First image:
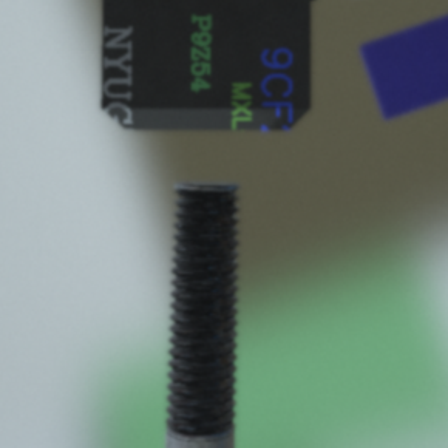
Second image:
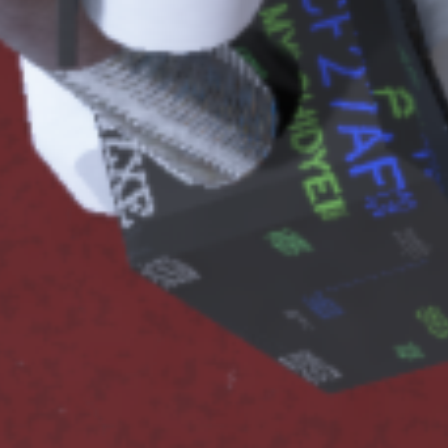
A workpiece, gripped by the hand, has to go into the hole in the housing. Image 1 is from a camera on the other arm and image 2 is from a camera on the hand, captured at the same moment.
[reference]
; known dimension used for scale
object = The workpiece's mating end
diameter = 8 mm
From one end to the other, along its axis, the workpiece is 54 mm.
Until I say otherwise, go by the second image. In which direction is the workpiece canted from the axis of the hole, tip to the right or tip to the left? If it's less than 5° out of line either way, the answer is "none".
none
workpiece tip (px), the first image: [207, 183]
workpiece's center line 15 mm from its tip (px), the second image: [145, 62]
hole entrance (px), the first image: [212, 130]
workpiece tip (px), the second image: [217, 126]
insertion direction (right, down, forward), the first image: [0.00, -1.00, 0.06]
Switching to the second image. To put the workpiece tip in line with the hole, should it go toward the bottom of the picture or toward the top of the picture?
up
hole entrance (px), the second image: [238, 91]
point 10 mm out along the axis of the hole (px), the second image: [199, 48]
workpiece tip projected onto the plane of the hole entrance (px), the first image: [207, 130]
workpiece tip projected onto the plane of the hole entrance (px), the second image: [239, 149]
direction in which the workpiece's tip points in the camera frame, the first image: [0.02, -1.00, 0.07]
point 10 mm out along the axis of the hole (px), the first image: [212, 221]
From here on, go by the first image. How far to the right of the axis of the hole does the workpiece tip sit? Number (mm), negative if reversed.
-0.6
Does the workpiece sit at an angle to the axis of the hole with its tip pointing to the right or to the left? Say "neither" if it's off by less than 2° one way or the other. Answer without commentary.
neither
